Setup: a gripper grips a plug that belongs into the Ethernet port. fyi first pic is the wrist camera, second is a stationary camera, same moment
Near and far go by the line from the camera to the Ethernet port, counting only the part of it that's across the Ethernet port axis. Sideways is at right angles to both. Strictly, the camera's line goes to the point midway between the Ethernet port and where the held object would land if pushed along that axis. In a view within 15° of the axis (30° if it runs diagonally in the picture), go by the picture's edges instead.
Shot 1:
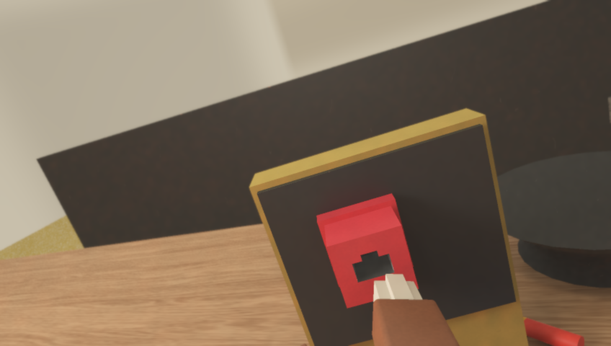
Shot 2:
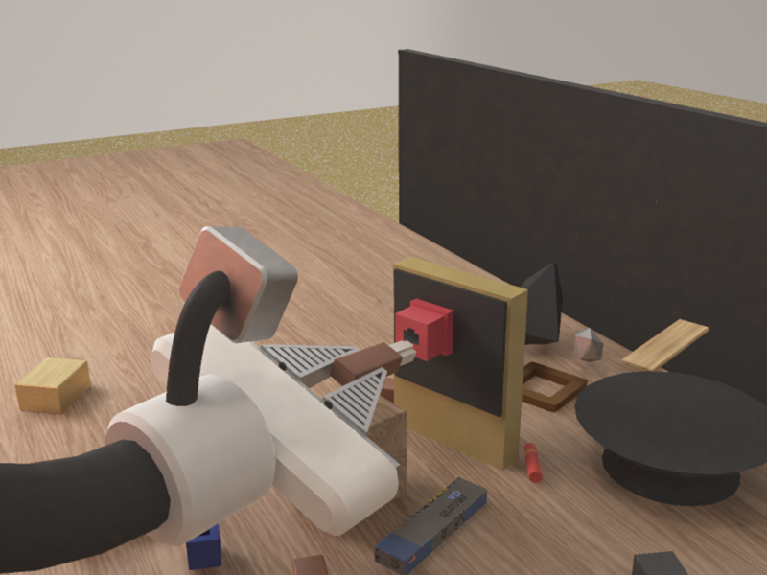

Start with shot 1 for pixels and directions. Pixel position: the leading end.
(393, 290)
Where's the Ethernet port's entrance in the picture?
(373, 268)
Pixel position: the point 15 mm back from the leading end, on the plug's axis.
(403, 318)
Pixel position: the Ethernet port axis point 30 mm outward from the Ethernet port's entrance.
(393, 332)
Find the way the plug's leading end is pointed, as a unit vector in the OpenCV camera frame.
[0.04, -0.19, 0.98]
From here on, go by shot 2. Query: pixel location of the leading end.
(407, 350)
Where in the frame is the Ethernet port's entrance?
(411, 337)
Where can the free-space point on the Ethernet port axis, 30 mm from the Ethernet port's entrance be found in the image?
(376, 354)
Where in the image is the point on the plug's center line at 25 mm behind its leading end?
(378, 361)
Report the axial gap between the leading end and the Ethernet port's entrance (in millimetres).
7.4
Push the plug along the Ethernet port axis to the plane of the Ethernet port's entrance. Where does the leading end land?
(415, 346)
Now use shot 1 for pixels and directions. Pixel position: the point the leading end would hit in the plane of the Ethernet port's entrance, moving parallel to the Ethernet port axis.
(388, 277)
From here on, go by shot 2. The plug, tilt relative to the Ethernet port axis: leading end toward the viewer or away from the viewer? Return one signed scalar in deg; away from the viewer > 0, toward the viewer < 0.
4
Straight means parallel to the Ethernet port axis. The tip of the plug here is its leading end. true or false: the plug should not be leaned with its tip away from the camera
true
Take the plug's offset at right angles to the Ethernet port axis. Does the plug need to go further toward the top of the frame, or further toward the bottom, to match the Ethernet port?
Further toward the top
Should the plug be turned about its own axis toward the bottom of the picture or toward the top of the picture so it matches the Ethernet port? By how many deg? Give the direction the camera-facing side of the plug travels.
18° up
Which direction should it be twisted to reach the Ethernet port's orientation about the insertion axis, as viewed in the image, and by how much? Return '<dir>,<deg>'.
counterclockwise,18
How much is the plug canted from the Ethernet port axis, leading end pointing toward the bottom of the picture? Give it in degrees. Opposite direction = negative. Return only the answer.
5
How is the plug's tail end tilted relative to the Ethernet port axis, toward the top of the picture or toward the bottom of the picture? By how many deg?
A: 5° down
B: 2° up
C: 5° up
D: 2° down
C
